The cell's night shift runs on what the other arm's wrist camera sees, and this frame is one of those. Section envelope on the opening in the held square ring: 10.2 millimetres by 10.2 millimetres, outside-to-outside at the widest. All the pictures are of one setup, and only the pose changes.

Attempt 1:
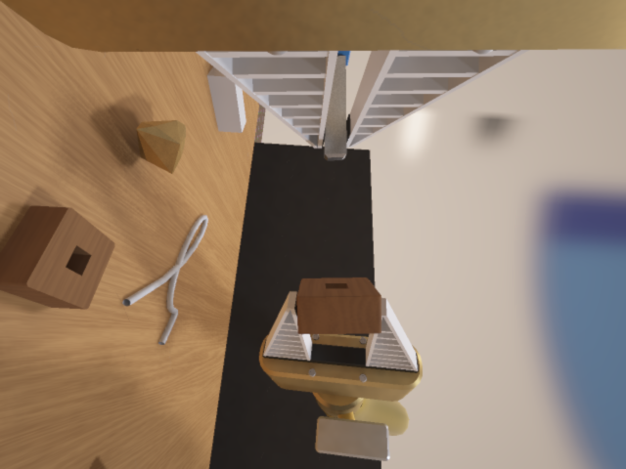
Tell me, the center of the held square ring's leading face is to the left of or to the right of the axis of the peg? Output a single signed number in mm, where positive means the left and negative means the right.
0.0

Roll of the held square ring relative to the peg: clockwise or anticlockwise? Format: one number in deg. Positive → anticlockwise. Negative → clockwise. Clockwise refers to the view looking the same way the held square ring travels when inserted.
0

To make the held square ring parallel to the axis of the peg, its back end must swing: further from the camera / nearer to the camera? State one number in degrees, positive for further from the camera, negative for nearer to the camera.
1

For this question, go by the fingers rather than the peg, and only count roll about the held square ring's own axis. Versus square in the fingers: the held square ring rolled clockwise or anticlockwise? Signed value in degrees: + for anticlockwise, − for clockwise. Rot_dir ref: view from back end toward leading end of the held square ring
-7
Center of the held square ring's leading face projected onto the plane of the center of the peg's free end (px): (335, 159)
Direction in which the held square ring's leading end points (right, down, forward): [-0.02, -1.00, -0.06]
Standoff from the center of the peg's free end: 57.5 mm

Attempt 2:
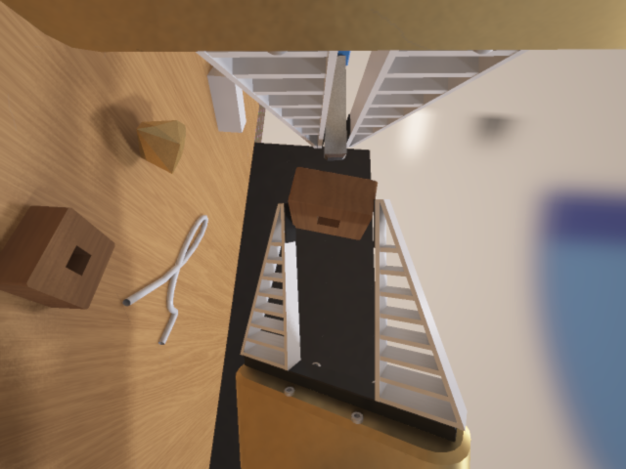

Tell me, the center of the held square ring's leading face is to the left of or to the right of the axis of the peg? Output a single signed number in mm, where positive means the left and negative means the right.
0.6

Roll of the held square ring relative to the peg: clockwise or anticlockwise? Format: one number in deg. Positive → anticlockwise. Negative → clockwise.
1

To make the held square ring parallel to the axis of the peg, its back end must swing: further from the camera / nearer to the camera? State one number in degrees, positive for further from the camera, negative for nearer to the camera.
22

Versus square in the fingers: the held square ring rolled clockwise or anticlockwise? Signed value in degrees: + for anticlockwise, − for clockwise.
-29
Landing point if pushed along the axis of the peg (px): (333, 161)
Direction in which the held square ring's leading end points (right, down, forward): [0.20, -0.93, 0.29]
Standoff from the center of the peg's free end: 14.2 mm
